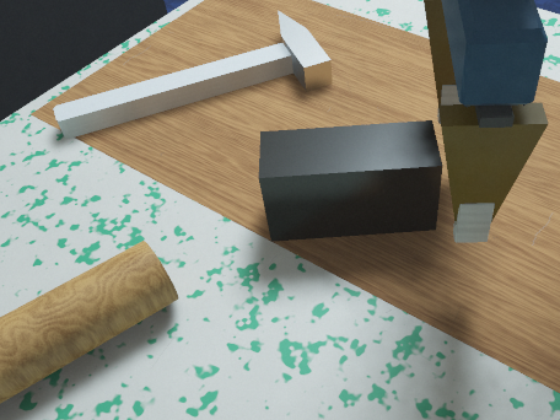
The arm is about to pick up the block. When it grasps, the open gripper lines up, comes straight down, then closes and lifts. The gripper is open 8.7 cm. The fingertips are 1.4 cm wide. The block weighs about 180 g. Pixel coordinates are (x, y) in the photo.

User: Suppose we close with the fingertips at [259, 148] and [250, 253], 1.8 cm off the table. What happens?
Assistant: It's held firmly, and lifts cleanly.
